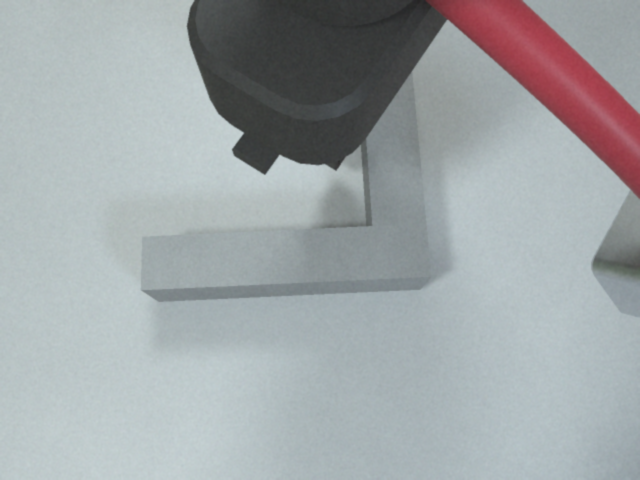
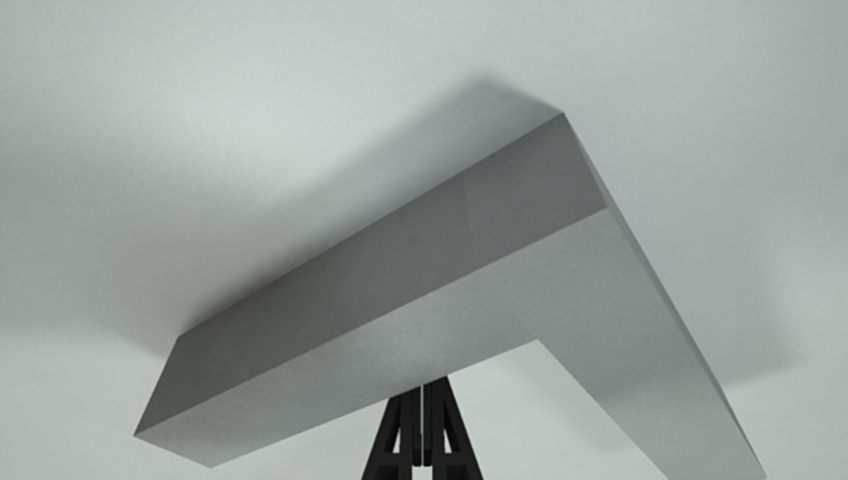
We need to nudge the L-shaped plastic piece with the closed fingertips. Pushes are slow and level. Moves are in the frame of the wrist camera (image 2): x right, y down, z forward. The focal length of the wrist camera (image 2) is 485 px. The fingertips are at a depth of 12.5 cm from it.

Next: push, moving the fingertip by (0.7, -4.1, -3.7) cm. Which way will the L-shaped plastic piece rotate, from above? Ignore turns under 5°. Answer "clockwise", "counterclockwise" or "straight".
clockwise
